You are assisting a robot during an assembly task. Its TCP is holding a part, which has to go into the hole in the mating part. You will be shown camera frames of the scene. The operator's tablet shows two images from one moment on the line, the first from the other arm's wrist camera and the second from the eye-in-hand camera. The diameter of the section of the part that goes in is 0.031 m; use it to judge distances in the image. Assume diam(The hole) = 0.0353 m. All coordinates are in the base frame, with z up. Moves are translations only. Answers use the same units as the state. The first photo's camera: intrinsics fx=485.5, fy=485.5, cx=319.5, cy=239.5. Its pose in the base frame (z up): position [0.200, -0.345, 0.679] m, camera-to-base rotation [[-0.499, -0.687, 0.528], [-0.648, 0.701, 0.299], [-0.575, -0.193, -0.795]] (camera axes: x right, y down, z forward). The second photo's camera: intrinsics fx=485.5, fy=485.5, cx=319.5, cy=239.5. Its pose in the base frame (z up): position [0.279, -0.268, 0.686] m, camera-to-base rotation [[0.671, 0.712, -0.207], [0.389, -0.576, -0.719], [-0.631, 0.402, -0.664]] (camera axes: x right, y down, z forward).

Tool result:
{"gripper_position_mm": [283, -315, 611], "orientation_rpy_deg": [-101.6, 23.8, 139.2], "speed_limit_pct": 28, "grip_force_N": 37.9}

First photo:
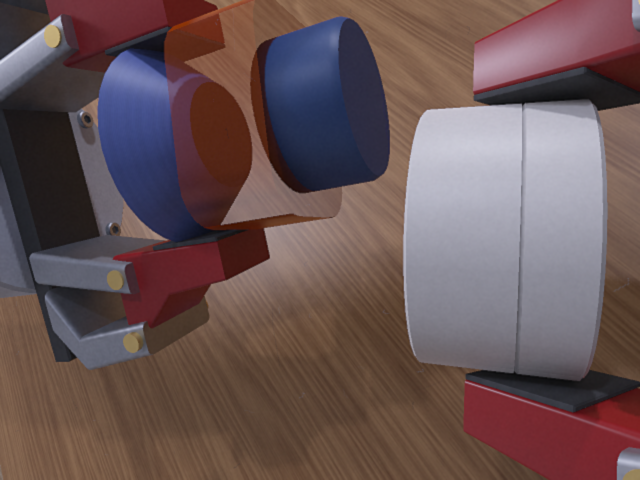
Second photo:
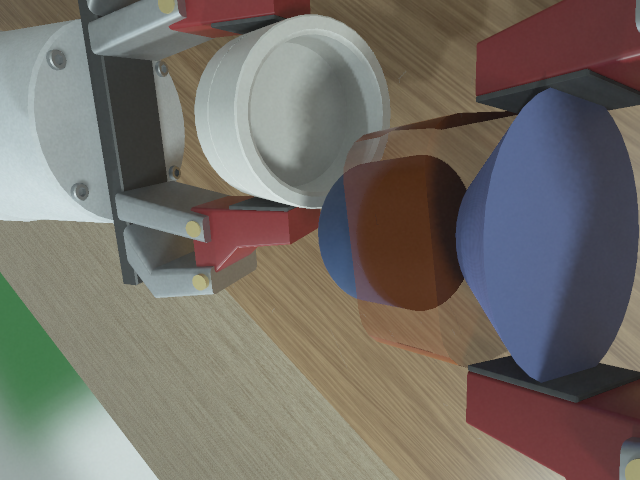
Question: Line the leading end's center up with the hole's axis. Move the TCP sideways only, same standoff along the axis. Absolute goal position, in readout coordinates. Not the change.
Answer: [265, -296, 609]
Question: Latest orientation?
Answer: [-101.6, 23.8, 139.2]
